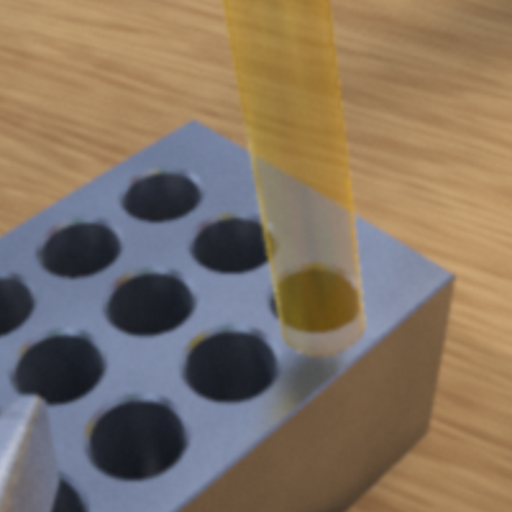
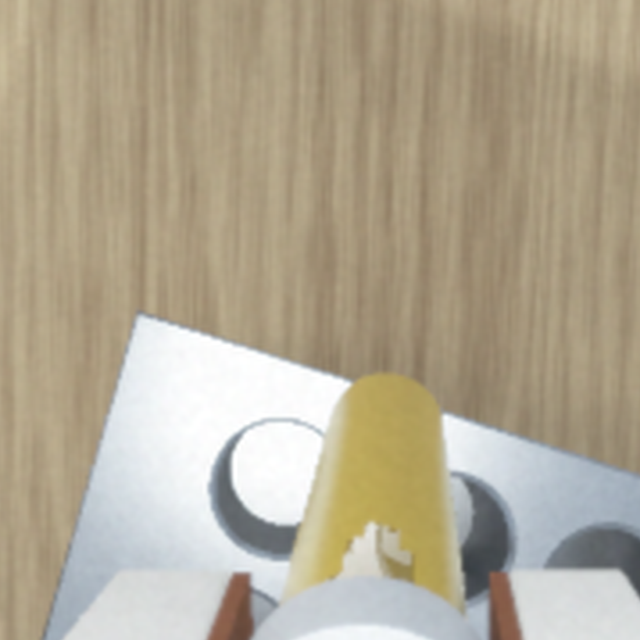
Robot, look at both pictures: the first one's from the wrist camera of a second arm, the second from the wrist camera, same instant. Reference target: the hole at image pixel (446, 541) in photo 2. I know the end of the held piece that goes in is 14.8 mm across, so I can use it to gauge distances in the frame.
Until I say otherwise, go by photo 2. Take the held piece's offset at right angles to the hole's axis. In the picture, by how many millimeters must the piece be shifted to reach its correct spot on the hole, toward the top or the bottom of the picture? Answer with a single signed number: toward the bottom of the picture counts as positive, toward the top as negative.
+14.7 mm
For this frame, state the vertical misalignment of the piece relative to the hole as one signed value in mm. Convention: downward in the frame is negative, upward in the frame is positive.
+14.7 mm
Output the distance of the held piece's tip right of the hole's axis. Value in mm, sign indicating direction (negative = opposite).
-8.3
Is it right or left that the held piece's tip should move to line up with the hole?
right
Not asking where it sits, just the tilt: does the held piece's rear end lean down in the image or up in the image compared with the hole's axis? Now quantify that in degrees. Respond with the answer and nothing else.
down, 10°
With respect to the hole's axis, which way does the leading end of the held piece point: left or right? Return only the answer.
right
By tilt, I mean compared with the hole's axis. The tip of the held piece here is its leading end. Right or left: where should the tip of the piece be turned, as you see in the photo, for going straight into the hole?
left
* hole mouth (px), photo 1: (230,362)
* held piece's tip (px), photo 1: (323,331)
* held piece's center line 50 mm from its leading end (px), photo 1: (287,74)
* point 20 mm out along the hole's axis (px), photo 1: (224,285)
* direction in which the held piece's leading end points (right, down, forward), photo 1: [0.13, 0.75, 0.64]
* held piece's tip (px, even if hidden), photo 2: (385,431)
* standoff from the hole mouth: 7.2 mm
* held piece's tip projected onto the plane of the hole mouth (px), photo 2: (383,429)
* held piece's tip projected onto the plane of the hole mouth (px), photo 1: (323,357)
